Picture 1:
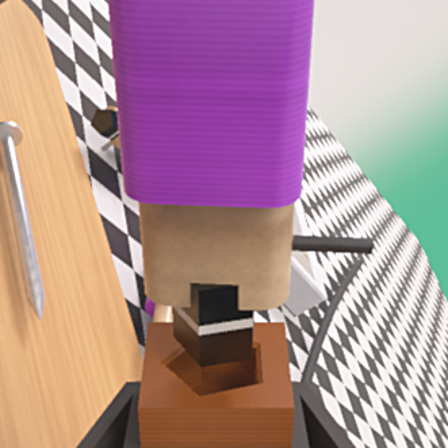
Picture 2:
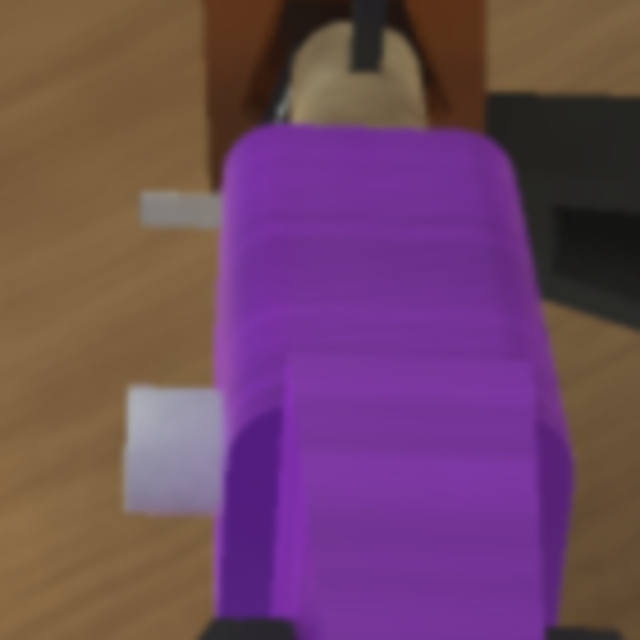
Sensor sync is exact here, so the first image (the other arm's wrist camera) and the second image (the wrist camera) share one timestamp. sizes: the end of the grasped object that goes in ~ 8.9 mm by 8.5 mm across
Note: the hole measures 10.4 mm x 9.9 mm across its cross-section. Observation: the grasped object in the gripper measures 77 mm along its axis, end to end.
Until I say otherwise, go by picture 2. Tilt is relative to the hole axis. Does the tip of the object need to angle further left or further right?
Further right

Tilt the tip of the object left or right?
Right

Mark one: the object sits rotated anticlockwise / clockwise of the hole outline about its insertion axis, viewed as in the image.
clockwise
